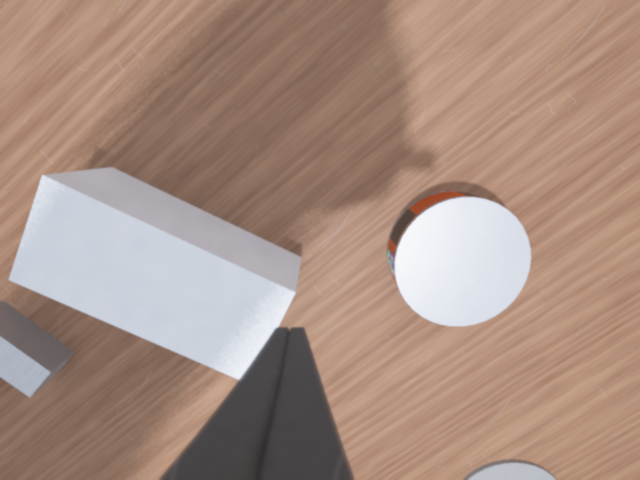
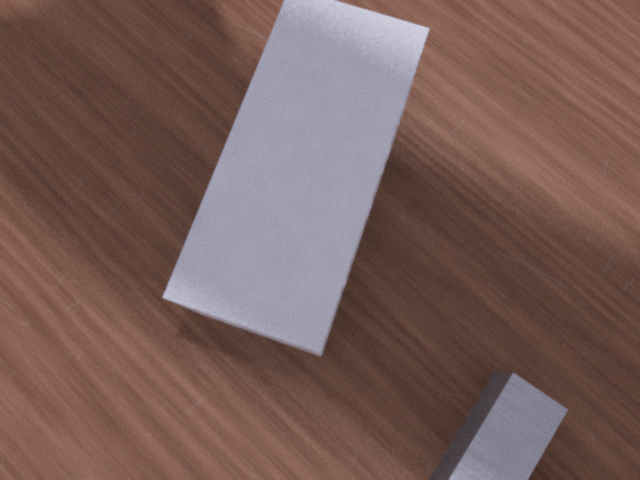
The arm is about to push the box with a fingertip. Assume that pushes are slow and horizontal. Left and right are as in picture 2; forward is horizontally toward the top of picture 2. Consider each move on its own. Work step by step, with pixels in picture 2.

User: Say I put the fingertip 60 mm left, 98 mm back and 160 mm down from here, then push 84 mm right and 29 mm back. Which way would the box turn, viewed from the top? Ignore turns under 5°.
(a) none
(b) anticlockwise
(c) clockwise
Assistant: Center of mass: (306, 183)
Path: (135, 232) to (297, 287)
Looking along the push, its line passes 44 mm right of the center of mass.
Pushing on the right turns it counterclockwise.
Answer: b

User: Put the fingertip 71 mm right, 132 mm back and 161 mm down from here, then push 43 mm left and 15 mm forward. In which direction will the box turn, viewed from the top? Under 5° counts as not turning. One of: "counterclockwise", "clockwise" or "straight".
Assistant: Center of mass: (306, 183)
Path: (393, 299) to (307, 270)
Looking along the push, its line passes 34 mm left of the center of mass.
Pushing on the left turns it clockwise.
Answer: clockwise
